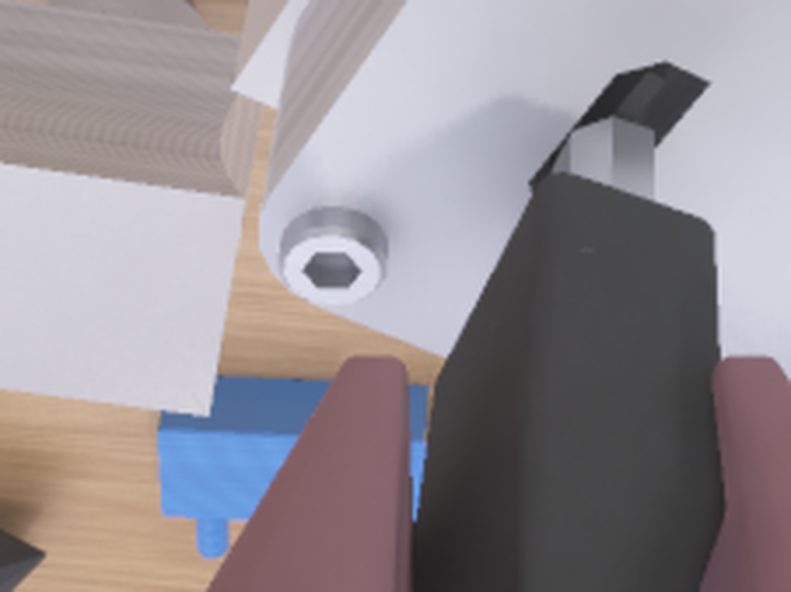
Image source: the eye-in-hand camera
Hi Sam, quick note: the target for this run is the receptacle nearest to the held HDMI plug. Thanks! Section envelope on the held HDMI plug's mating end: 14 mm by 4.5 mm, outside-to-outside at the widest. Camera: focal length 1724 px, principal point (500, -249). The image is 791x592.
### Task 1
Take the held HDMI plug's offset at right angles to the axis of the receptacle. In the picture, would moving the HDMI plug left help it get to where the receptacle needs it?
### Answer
No
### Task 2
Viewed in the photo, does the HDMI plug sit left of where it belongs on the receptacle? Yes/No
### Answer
Yes
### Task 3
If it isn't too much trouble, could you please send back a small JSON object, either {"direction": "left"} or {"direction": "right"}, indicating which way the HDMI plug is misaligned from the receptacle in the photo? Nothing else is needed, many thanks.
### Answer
{"direction": "left"}
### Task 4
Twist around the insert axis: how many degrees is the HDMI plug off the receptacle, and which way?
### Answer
9.8°, counterclockwise
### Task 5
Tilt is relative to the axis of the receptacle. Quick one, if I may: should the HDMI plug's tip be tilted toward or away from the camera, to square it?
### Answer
Toward
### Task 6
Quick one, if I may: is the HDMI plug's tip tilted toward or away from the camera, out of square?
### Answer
Away
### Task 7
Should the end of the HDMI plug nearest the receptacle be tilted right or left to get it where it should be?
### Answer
left
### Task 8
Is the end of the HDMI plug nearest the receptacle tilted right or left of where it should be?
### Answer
right
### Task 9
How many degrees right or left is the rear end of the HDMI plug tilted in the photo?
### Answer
4.0° left.
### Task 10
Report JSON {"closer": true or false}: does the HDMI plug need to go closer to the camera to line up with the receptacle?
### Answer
{"closer": true}
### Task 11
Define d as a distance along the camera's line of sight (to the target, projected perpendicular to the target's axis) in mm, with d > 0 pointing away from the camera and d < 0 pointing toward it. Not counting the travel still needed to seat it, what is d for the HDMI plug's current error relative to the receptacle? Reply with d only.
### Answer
4
